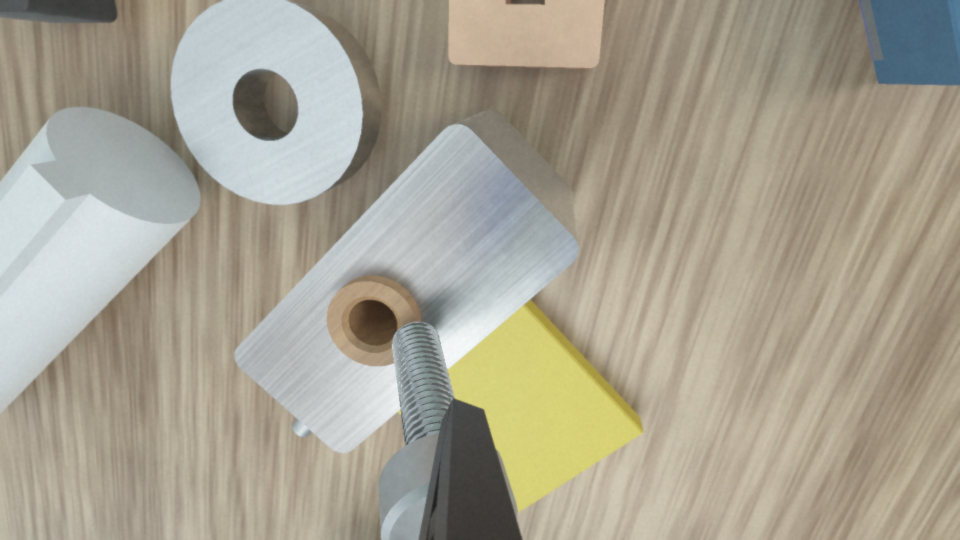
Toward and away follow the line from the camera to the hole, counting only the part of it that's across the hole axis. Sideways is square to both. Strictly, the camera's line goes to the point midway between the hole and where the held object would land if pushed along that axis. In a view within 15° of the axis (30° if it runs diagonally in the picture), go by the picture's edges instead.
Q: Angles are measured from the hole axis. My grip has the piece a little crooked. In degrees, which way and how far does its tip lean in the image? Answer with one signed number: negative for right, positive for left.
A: 21°
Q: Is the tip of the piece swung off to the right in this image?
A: No.
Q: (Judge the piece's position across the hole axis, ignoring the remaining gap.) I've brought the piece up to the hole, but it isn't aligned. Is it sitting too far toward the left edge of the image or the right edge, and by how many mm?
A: The right edge, 9 mm
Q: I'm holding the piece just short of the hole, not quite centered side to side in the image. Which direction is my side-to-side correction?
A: Leftward.
